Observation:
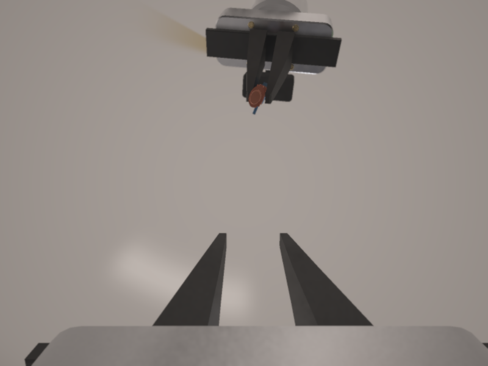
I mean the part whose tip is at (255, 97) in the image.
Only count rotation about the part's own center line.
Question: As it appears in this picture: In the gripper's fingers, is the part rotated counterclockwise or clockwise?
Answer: clockwise
